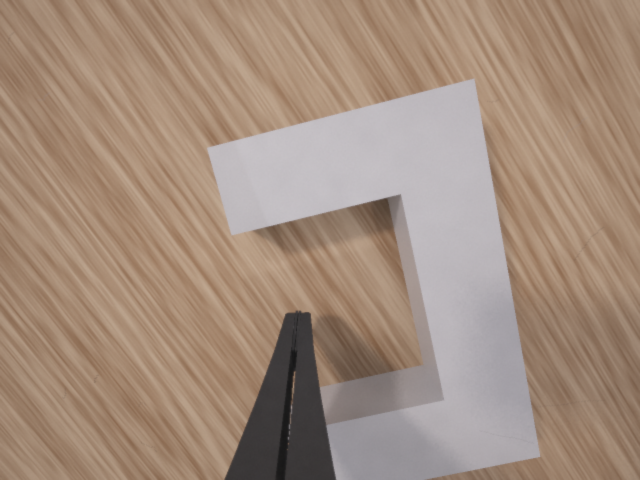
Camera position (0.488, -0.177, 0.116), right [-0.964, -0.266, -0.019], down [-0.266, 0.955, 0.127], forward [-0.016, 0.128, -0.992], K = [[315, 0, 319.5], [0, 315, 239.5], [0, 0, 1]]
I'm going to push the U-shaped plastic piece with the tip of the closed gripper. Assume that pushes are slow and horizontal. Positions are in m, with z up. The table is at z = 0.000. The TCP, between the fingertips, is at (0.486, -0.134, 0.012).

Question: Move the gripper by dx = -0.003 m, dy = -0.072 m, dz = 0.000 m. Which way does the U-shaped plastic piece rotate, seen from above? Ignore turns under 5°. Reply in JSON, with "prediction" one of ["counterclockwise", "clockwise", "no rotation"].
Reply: {"prediction": "clockwise"}

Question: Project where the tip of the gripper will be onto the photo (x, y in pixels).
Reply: (367, 114)

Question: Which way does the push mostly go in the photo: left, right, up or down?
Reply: up

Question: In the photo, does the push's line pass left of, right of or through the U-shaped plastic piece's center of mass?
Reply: Left of it

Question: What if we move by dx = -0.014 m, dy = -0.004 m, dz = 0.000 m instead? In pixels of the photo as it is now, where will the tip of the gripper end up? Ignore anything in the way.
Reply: (340, 321)
